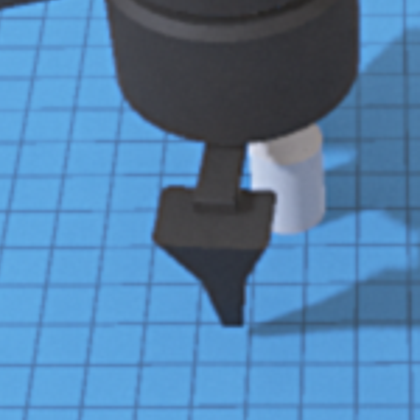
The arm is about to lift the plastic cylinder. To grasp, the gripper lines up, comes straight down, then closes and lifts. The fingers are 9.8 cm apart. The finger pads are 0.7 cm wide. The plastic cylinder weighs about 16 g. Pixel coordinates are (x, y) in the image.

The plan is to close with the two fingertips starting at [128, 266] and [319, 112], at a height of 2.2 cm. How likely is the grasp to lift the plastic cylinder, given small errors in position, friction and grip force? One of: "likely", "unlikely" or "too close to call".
too close to call
